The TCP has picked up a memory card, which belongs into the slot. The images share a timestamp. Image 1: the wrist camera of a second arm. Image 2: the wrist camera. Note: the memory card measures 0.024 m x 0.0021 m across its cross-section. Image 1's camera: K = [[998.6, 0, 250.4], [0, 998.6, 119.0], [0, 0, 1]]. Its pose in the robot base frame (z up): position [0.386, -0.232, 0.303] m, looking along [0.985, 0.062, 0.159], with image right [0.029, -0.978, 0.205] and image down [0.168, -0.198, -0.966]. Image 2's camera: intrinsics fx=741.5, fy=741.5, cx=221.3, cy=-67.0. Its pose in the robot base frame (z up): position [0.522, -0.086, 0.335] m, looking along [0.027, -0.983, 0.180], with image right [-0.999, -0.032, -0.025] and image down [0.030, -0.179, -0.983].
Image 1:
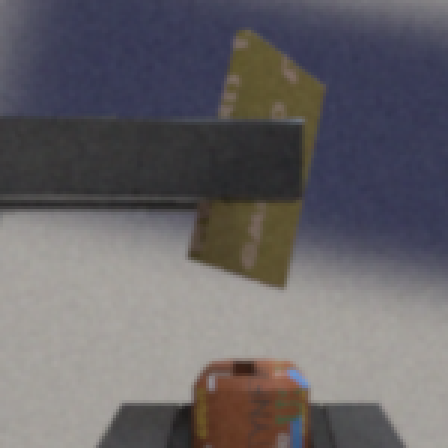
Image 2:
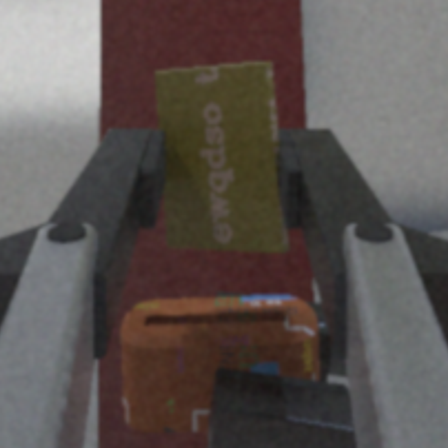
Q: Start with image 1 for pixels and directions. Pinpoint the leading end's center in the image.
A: (239, 275)

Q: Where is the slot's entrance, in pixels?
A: (243, 368)

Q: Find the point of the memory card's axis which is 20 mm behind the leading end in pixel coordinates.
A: (267, 137)

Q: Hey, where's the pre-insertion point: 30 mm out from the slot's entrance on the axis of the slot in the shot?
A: (243, 154)

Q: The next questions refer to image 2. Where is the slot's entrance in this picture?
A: (215, 318)

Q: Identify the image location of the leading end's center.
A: (226, 249)

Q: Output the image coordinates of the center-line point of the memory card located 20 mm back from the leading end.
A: (216, 133)

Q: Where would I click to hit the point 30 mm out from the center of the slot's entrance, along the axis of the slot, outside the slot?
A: (209, 152)

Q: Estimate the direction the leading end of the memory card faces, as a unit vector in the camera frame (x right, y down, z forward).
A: [0.09, 0.98, -0.18]

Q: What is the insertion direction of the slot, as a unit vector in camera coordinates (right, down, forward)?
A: [0.03, 1.00, 0.03]

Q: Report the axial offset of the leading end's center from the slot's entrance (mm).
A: 13

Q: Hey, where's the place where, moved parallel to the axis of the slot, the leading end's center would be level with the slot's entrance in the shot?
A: (228, 319)

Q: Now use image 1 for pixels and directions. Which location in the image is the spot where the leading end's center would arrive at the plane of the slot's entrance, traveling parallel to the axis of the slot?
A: (238, 369)

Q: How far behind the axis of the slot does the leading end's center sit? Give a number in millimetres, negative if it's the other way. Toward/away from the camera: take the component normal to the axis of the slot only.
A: -2

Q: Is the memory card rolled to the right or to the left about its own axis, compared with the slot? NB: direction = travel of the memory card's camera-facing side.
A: left

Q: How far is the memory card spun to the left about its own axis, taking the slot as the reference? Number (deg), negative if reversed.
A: 30

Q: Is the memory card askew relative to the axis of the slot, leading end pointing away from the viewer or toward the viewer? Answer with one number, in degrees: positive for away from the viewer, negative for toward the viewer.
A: -3

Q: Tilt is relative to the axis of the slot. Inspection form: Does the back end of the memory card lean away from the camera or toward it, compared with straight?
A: The back end leans 3° away from the camera.

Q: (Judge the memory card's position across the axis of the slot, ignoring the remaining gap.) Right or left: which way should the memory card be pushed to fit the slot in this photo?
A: It should be pushed to the right.

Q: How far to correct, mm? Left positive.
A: -1 mm

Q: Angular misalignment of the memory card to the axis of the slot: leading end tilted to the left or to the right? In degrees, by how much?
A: 12° left

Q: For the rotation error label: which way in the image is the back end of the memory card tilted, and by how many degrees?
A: Right, 12°

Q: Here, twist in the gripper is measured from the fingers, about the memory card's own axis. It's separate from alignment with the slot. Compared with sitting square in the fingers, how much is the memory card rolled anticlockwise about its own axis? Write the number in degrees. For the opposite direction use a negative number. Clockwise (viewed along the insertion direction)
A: -31

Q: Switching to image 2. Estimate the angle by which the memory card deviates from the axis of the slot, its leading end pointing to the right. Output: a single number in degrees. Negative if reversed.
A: 3

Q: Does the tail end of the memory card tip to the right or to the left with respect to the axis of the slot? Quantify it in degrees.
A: 3° left
